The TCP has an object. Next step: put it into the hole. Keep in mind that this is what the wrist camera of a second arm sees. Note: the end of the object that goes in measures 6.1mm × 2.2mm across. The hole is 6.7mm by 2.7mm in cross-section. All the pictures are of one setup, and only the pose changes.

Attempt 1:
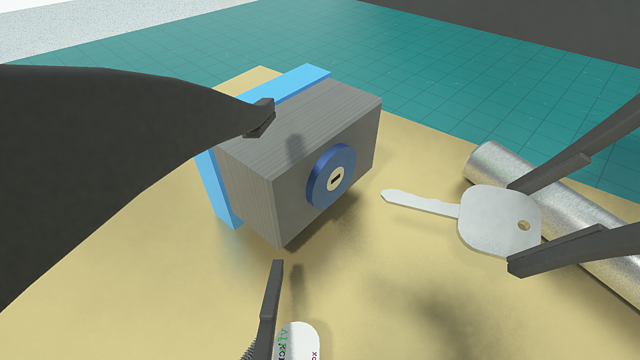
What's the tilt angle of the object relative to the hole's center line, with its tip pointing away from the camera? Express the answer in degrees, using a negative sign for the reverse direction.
-12
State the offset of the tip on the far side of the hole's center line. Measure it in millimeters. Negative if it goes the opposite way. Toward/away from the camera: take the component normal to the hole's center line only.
-1.6
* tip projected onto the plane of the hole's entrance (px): (339, 169)

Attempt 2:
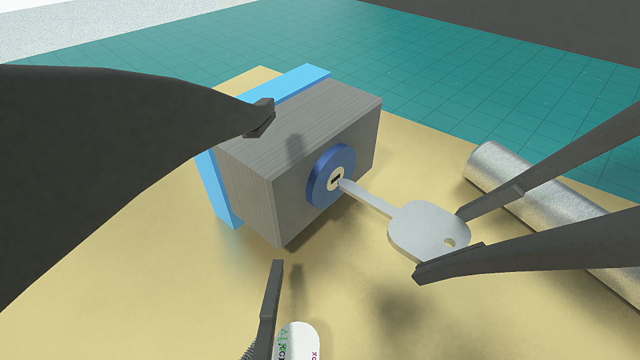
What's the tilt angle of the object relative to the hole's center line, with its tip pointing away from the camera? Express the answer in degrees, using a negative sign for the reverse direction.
0
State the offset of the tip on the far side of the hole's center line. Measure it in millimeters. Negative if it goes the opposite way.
0.0
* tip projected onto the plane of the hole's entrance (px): (335, 178)

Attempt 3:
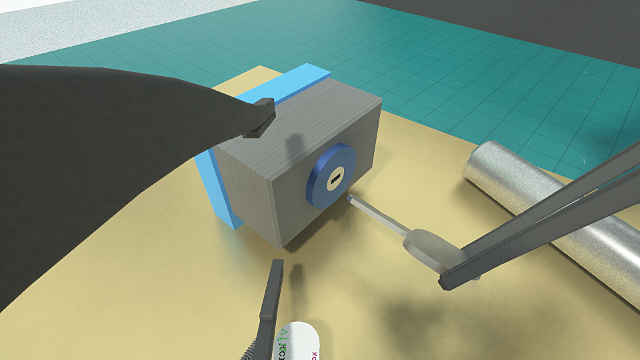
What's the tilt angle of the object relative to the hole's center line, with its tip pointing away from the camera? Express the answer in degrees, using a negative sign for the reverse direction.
0
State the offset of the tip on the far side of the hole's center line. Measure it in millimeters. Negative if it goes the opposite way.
-0.1
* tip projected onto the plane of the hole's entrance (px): (331, 185)

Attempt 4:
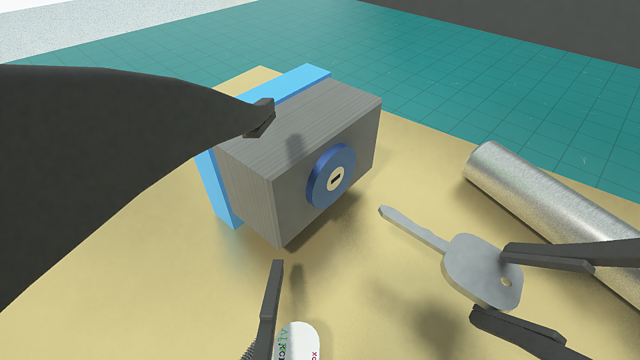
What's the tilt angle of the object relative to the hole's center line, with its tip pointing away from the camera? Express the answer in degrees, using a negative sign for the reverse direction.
-9
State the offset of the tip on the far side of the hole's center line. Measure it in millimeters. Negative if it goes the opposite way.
0.8
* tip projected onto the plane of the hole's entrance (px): (335, 181)

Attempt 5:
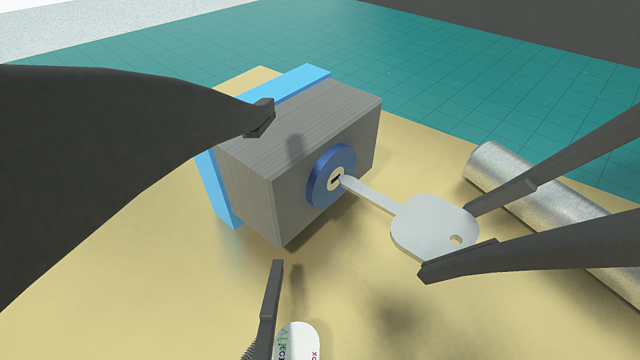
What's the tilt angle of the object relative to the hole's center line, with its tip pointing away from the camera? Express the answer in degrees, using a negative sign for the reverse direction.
2
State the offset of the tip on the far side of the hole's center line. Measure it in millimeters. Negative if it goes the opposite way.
-3.8
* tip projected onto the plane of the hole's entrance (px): (334, 173)

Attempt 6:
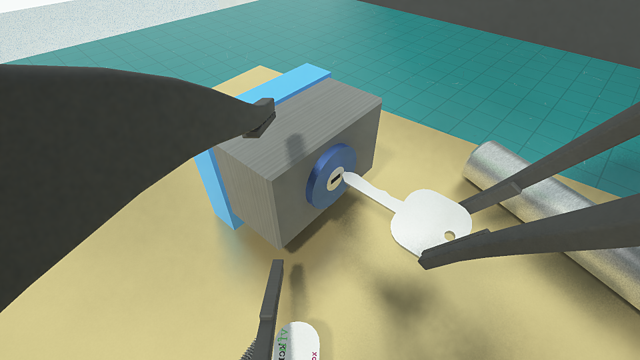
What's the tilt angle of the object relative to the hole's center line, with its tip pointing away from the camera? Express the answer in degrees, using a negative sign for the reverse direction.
-2
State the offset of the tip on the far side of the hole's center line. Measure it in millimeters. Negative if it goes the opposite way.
4.6
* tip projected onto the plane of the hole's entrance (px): (343, 174)
